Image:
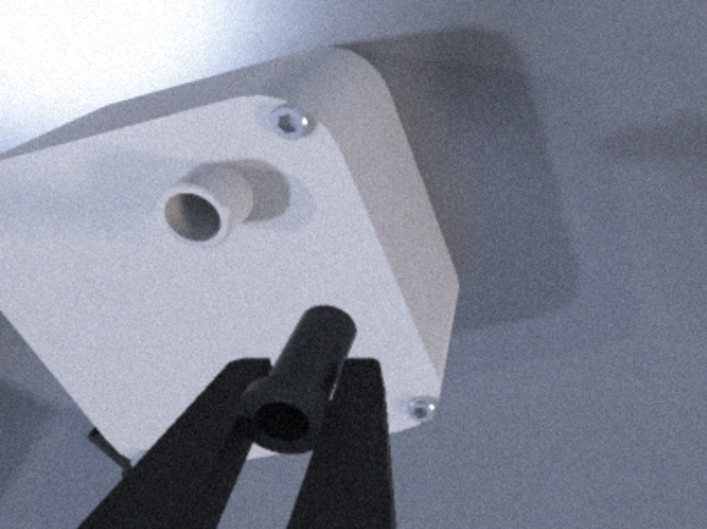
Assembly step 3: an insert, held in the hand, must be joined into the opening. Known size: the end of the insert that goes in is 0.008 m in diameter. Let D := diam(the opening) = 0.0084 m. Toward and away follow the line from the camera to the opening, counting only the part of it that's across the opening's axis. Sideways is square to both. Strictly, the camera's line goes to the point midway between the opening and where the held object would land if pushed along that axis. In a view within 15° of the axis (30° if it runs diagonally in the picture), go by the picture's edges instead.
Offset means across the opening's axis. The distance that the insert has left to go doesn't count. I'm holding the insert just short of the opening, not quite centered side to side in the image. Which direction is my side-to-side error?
Rightward.
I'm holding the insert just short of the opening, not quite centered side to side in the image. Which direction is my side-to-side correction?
Leftward.
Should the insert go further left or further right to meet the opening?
left
